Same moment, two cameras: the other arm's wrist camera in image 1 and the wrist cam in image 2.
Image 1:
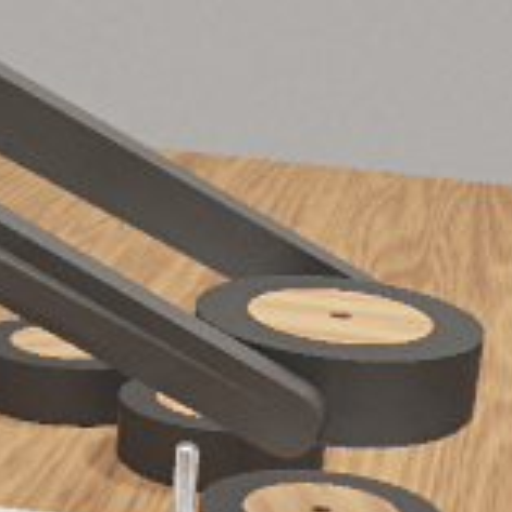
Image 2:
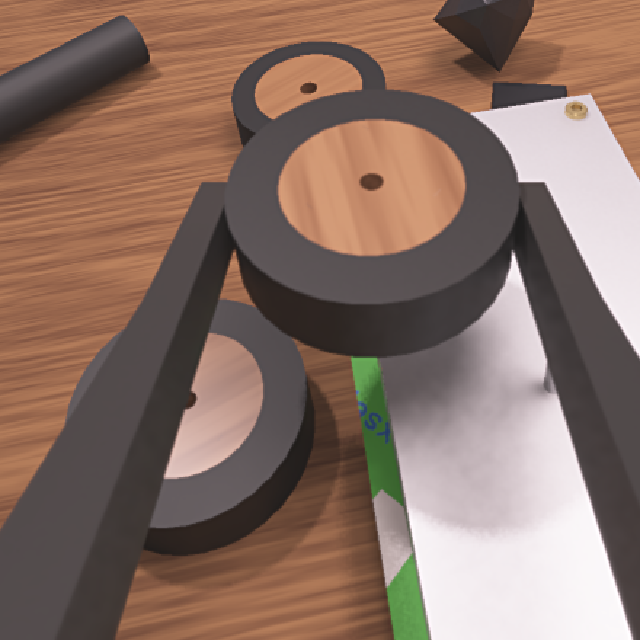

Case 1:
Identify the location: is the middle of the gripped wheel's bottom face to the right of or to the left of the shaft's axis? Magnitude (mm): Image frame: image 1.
20.1 mm right

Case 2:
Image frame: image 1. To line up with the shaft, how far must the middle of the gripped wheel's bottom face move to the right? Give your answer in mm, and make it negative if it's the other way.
-20.1

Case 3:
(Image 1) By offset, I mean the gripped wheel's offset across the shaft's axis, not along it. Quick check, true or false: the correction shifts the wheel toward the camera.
True

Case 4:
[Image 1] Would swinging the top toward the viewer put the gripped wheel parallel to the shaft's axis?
no

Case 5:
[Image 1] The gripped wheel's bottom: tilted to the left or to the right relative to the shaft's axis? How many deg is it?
1° left
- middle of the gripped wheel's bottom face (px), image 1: (331, 399)
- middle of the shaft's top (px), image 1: (188, 445)
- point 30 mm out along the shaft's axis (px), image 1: (202, 235)
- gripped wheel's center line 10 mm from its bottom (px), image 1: (338, 336)
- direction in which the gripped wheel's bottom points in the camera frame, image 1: [-0.10, 0.93, 0.36]
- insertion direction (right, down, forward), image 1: [-0.09, 0.94, 0.33]
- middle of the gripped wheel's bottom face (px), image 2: (374, 240)
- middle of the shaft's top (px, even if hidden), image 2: (566, 305)
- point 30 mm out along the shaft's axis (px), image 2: (590, 163)
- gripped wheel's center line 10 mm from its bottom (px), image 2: (372, 196)
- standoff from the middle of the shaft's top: 1.5 mm
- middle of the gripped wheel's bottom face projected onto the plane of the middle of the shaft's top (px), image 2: (375, 246)
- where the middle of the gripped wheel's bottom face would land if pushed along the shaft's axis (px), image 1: (330, 409)
